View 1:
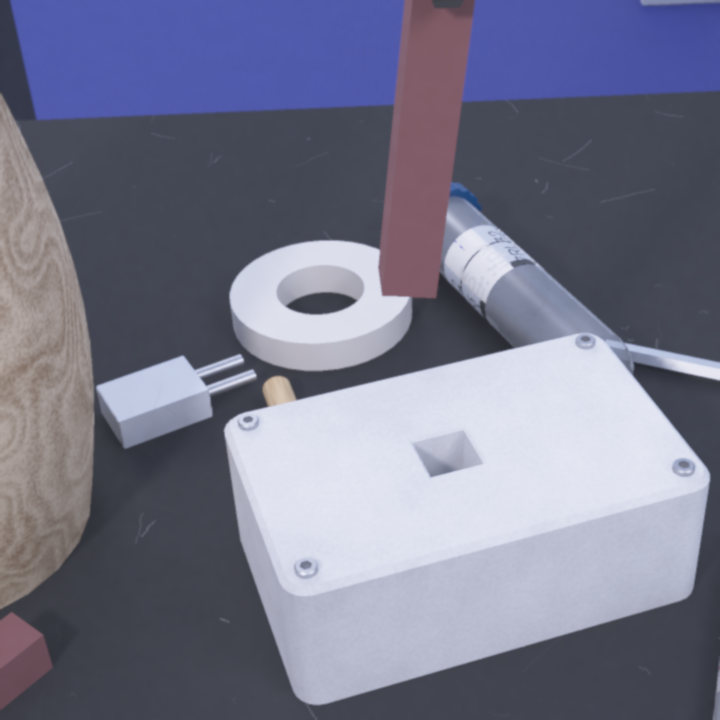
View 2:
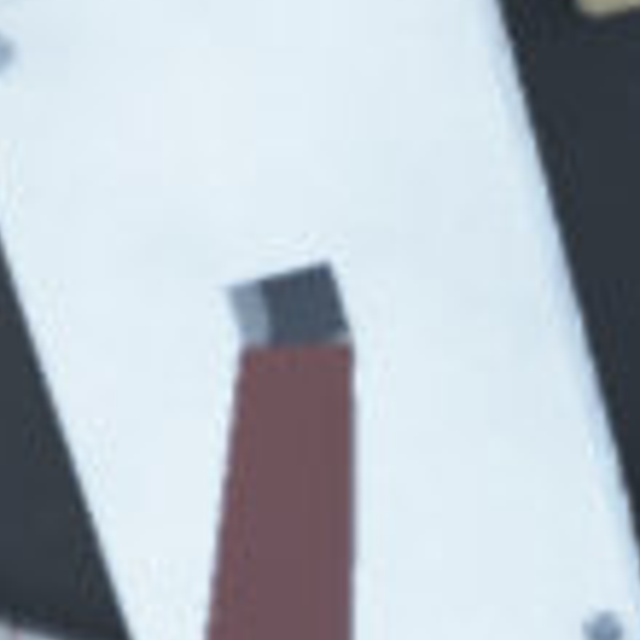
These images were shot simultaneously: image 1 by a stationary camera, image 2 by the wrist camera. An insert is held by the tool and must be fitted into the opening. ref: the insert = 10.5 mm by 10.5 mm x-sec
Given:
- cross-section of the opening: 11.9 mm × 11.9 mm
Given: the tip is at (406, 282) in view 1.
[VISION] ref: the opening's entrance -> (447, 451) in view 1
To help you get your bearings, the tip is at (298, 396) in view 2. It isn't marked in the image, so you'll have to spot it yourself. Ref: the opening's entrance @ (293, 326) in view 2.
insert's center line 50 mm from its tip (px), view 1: (434, 36)
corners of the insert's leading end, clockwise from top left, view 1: (377, 267), (430, 269), (435, 298), (381, 296)
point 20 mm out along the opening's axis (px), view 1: (446, 377)
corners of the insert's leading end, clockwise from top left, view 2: (238, 345), (355, 343), (357, 446), (243, 448)
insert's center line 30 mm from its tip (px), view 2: (287, 576)
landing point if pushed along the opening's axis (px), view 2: (322, 262)
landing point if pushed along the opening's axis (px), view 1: (412, 443)
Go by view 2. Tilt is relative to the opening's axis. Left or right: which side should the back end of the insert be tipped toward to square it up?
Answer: Left
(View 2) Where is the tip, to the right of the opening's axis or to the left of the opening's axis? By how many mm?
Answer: right, 1.8 mm
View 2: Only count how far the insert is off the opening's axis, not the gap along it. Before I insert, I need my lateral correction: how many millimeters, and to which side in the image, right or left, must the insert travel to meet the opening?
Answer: 1.8 mm, left
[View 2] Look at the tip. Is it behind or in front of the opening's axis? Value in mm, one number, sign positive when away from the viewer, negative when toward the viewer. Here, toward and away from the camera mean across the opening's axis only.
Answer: -7.8
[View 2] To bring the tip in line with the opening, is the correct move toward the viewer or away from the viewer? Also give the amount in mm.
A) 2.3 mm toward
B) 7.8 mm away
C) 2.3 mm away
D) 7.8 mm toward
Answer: B
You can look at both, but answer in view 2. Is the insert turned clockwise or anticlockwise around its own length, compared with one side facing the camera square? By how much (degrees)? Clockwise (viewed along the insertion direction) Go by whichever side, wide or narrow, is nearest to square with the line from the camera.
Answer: anticlockwise, 5 degrees
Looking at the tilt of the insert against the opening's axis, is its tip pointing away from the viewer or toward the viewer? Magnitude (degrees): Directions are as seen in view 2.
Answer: toward, 7 degrees
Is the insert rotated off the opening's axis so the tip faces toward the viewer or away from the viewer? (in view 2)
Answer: toward
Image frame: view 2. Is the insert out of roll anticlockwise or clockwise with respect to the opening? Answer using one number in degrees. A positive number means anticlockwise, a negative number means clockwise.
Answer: -14
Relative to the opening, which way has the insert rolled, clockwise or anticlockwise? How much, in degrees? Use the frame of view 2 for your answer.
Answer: clockwise, 14 degrees
